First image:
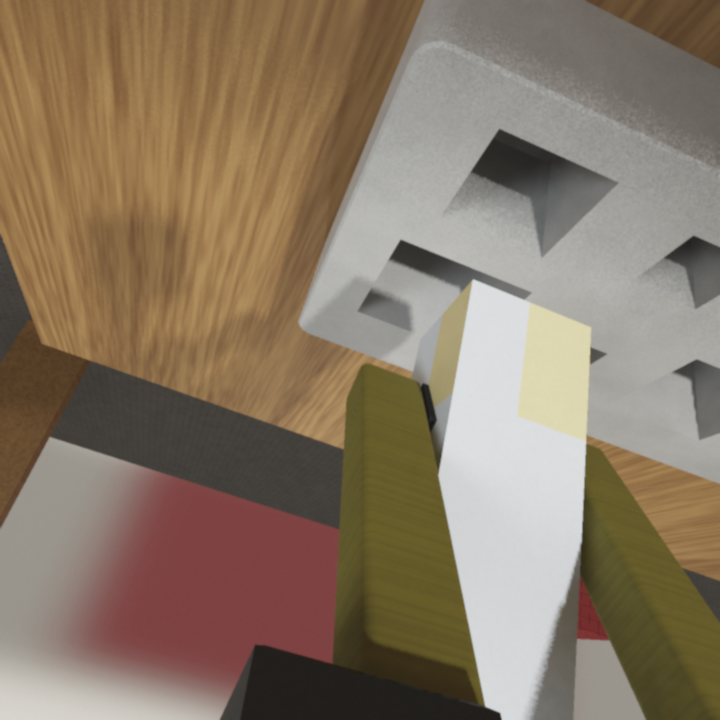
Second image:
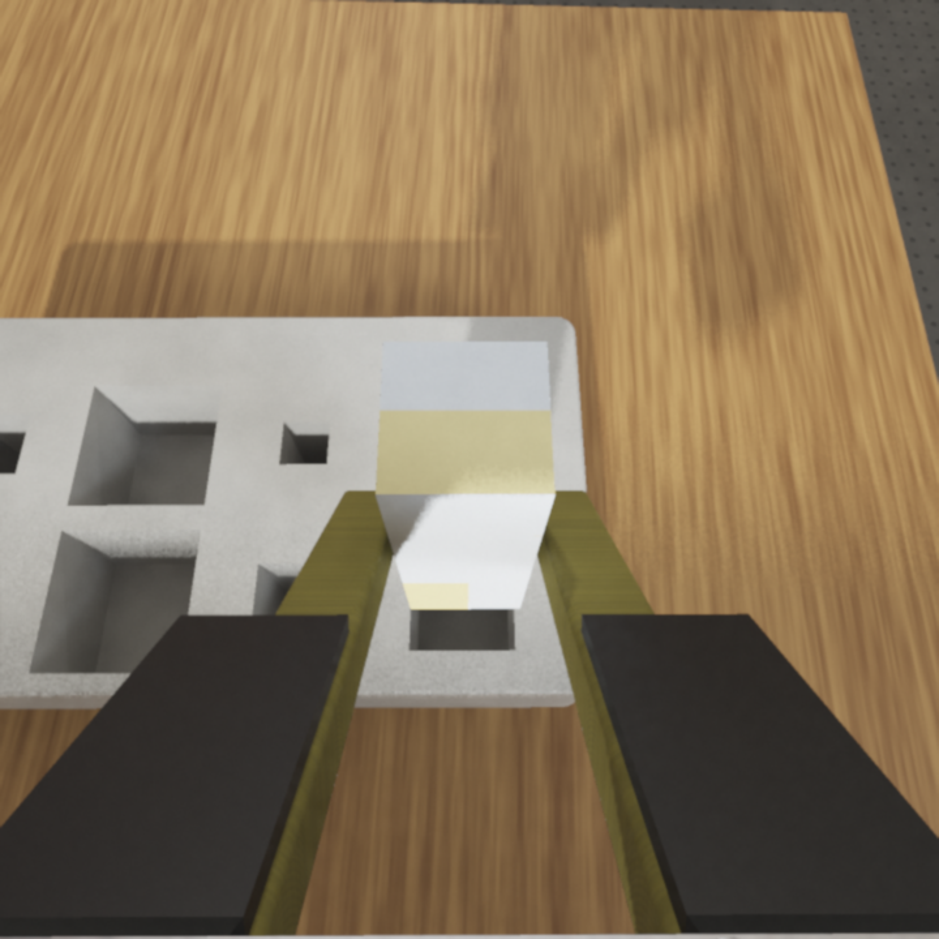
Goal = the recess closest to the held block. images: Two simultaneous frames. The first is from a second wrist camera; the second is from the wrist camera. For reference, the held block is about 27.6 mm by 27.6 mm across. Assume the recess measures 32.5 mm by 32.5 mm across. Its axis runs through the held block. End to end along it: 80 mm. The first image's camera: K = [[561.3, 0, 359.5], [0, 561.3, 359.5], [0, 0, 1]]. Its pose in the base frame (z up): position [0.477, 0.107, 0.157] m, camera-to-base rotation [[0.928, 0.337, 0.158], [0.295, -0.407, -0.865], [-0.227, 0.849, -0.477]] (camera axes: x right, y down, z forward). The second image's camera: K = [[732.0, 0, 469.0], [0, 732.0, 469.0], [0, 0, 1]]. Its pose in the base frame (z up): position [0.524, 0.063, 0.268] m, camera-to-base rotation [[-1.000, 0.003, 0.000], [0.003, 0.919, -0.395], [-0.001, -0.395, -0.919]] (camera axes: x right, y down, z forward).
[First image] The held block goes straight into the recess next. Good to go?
Yes. It's lined up and straight, so guide it straight in.
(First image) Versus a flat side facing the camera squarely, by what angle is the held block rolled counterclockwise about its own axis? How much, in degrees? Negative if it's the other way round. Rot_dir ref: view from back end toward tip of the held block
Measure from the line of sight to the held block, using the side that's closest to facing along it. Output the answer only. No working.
-25
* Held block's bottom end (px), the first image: x=499, y=333
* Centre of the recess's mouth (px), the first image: x=522, y=200
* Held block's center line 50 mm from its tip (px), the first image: x=467, y=557
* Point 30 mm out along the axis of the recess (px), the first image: x=511, y=291
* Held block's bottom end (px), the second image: x=465, y=556
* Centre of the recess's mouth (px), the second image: x=462, y=597
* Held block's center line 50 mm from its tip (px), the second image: x=465, y=484
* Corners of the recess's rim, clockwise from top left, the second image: x=411, y=548, x=512, y=547, x=515, y=650, x=408, y=650
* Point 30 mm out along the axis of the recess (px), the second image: x=461, y=572
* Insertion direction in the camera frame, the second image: [0.00, 0.39, 0.92]
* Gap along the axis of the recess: 42.0 mm
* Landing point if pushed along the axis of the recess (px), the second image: x=466, y=594
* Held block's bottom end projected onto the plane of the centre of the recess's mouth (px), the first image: x=516, y=201
